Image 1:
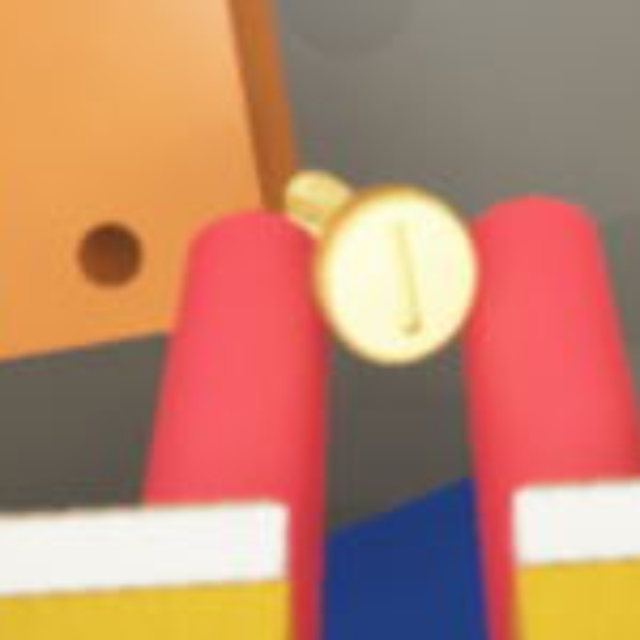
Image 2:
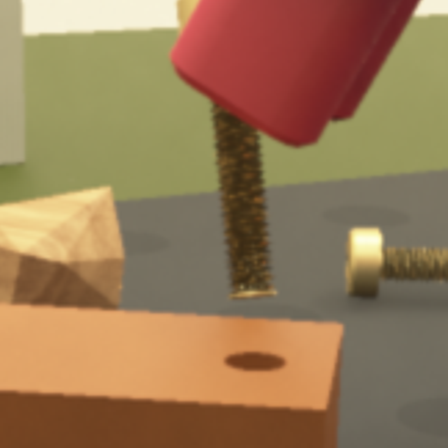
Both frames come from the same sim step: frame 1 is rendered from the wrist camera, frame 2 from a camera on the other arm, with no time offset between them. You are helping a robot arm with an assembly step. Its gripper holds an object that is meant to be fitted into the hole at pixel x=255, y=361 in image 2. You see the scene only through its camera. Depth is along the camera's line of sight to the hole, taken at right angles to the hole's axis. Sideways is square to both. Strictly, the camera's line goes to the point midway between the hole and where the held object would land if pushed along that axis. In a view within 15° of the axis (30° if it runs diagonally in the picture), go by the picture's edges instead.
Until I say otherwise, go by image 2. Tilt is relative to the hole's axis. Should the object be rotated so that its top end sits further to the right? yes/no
yes
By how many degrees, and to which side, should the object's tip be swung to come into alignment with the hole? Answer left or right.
7 degrees, left
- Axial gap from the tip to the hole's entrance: 0.0010 m
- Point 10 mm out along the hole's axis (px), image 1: (78, 300)
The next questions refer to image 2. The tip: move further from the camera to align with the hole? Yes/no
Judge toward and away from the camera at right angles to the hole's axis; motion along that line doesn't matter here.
No
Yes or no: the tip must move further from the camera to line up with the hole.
No
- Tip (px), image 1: (312, 200)
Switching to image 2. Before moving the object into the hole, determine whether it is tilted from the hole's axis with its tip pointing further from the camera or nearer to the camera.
Nearer
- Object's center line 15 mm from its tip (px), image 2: (240, 172)
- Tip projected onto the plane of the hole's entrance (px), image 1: (313, 197)
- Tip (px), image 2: (252, 297)
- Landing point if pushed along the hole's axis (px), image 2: (252, 305)
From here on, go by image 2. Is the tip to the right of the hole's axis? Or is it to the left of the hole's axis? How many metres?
0.0005 m left
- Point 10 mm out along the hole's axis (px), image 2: (257, 273)
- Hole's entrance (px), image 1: (110, 255)
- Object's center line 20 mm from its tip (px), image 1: (354, 236)
